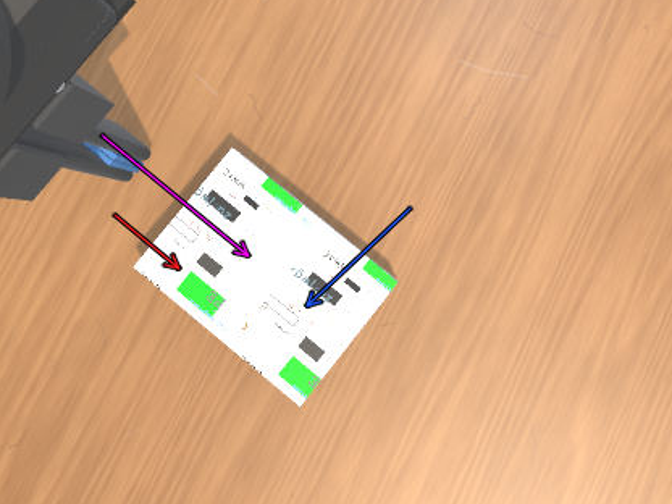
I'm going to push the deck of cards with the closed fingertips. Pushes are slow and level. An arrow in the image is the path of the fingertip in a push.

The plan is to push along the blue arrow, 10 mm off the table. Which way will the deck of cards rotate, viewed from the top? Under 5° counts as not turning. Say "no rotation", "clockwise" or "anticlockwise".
clockwise
